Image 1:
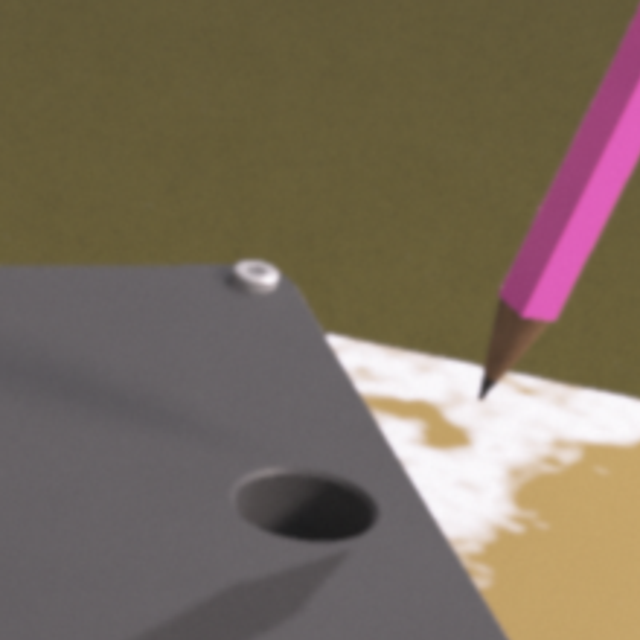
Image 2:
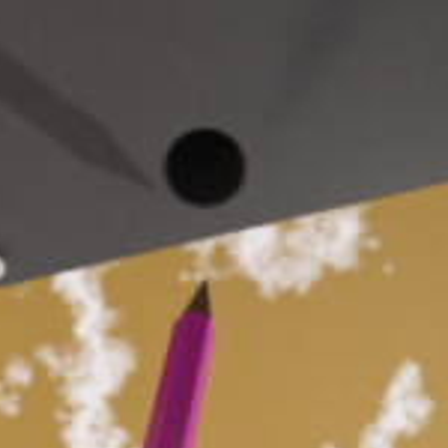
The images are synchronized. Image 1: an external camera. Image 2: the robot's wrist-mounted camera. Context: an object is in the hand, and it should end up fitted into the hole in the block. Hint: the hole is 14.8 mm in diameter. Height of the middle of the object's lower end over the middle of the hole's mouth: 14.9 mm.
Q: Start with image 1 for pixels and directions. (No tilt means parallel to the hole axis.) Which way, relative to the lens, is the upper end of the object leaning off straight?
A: Toward the lens

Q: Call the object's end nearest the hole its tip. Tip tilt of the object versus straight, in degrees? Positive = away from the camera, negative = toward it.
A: +8°

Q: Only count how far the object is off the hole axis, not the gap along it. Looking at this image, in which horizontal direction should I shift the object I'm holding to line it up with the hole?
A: To the left.

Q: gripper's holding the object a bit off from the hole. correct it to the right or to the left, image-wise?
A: to the left

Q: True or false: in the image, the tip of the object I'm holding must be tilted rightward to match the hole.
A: True
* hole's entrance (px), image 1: x=304, y=504
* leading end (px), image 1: x=480, y=398
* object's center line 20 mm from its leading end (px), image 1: x=555, y=247
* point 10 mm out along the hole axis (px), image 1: x=317, y=421
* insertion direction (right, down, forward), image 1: [-0.08, 0.86, 0.51]
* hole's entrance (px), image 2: x=205, y=167
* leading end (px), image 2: x=205, y=281
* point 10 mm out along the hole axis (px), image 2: x=208, y=184
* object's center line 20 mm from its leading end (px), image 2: x=189, y=352
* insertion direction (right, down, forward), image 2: [0.03, -0.39, 0.92]
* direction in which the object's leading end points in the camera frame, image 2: [0.19, -0.56, 0.80]
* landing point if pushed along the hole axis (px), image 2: x=201, y=249
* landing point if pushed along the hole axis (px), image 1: x=456, y=522

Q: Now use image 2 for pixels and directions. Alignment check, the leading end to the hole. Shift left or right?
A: right

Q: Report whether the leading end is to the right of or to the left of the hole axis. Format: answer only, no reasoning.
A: left

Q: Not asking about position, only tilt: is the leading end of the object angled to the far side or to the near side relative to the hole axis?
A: near side

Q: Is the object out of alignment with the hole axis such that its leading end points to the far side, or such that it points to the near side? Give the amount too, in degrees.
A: 10 deg to the near side
